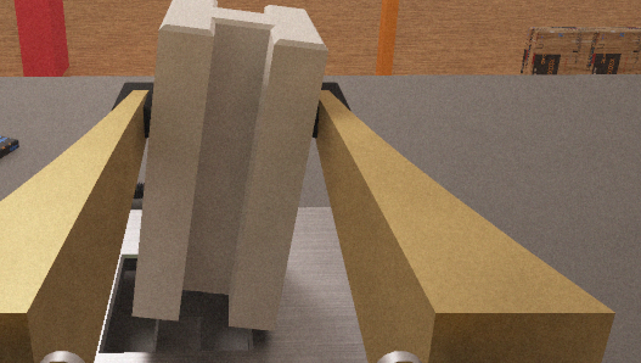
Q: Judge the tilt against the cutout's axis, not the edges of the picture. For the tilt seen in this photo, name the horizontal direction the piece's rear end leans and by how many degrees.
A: Right, 7.5°

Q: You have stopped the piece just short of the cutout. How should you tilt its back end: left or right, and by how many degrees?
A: Left, 7.5°

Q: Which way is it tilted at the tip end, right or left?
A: left

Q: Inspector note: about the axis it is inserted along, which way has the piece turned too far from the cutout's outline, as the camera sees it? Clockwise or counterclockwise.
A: clockwise

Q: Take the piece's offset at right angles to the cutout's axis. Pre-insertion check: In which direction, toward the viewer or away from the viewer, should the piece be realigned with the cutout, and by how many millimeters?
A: Toward the viewer, 2.2 mm

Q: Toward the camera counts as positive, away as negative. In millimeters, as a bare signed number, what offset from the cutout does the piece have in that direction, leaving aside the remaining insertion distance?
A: -2.2

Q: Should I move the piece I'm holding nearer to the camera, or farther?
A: I should move it nearer.

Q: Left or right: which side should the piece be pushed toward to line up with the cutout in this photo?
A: left

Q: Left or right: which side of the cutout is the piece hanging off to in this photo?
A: right
